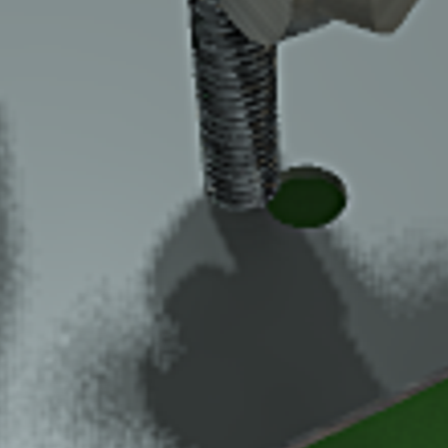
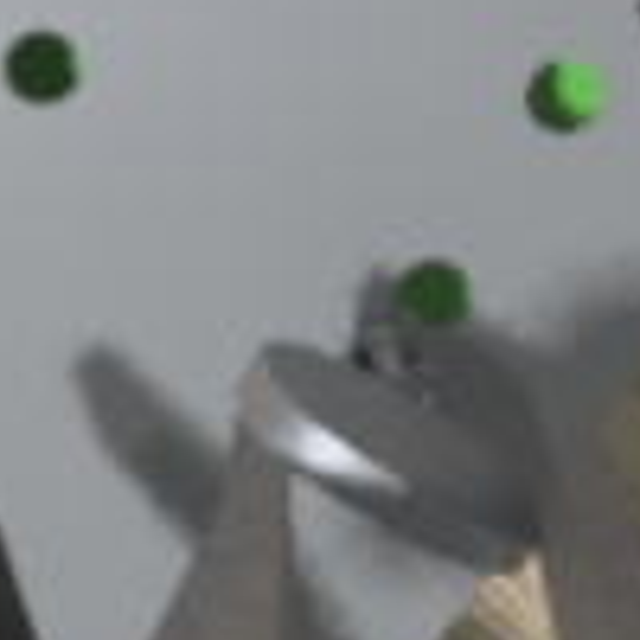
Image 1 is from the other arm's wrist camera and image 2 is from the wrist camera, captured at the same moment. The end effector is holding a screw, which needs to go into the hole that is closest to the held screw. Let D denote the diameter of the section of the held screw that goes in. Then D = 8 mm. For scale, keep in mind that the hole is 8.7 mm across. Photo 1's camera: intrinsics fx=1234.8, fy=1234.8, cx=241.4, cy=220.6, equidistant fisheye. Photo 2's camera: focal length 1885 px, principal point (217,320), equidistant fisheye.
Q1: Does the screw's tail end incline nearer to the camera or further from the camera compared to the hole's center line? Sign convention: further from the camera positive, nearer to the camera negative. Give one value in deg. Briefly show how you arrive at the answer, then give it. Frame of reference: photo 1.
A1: Tip at (241,185)
20 mm back along its center line: (234,37)
If it were straight, that would be at (231,42)
The difference has a component of 5.2 px further from the camera
At about 7.35 px/mm, that's 5.2 / 7.35 = 0.7 mm
Its tail end leans asin(0.7 / 20) = 2° that way, so its tip points nearer to the camera
=> 2
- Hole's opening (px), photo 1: (306,196)
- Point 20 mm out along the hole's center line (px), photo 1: (304,56)
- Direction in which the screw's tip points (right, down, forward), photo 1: [0.04, 0.66, 0.75]
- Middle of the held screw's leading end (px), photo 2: (383,329)
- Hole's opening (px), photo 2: (433,295)
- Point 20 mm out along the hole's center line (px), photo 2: (445,359)
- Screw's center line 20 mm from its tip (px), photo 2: (388,390)
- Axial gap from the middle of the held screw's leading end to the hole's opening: 1.9 mm
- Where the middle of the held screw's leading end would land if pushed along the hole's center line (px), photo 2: (382,323)
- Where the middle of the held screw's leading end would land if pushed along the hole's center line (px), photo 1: (242,197)
